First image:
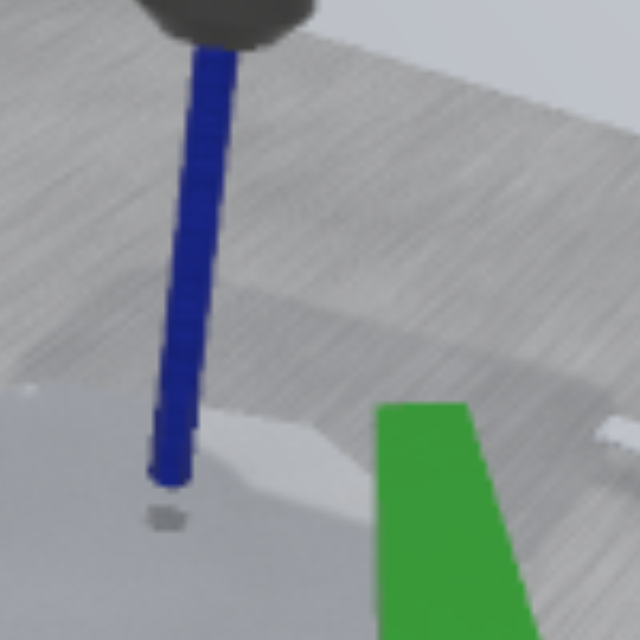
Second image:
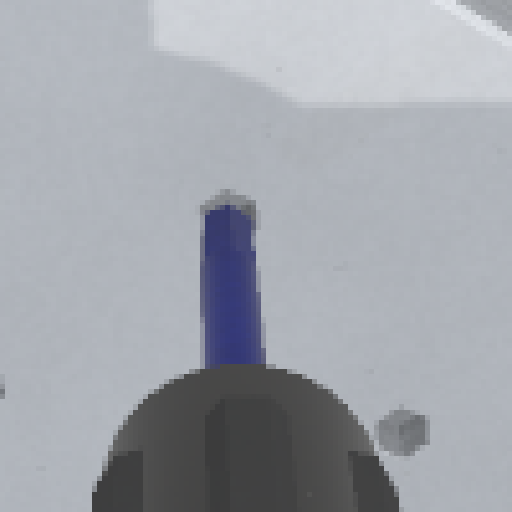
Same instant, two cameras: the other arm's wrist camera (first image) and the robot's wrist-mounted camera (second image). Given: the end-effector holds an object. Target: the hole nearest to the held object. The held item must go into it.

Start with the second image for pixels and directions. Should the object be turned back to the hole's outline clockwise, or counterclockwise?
counterclockwise

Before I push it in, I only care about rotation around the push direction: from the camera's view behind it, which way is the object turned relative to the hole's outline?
Clockwise

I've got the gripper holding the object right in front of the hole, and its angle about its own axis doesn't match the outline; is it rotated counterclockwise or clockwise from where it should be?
It's rotated 14° clockwise from where it should be.

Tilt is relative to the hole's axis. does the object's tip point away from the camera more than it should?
yes

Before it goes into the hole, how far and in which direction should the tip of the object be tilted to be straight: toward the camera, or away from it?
9° toward the camera

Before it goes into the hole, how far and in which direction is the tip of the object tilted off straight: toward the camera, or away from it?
9° away from the camera

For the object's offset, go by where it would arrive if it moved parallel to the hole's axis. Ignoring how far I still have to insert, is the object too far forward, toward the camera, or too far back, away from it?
It's too far forward.
